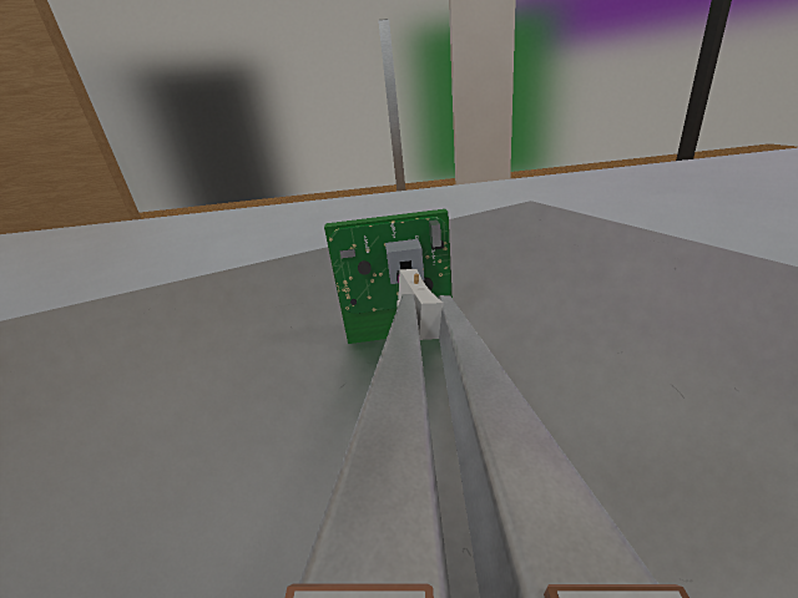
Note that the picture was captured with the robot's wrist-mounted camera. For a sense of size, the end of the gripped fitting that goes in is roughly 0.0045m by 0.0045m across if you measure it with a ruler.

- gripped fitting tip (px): [401, 275]
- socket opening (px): [405, 266]
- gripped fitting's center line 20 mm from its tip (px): [412, 291]
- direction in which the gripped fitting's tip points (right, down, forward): [-0.21, -0.37, 0.91]
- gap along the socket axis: 3 mm
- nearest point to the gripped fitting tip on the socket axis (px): [406, 269]
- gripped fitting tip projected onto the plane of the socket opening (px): [401, 272]
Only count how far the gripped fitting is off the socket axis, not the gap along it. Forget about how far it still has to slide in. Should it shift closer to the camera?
Yes
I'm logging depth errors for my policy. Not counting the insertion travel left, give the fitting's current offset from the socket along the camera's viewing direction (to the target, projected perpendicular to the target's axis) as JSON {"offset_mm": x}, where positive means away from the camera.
{"offset_mm": 2}
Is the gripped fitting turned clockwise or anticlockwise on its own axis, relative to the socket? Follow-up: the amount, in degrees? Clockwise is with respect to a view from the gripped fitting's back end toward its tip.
Unclear from this view: probably between 23.0° clockwise and 8.0° anticlockwise. I'd look again from closer, or from another side.
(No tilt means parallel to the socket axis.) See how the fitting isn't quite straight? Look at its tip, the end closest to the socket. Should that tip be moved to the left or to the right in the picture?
Right
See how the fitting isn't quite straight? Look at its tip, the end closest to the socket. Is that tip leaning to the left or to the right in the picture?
Left
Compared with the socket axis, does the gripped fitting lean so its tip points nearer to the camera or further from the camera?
further
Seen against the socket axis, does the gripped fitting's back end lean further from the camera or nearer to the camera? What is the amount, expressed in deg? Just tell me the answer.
nearer, 2.9°
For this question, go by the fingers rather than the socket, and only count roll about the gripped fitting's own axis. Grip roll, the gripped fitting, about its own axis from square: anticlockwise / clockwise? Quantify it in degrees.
Can't tell exactly from this view: somewhere between 21.0° clockwise and 11.0° anticlockwise. I'd look again from closer, or from another side.
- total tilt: 8.1°
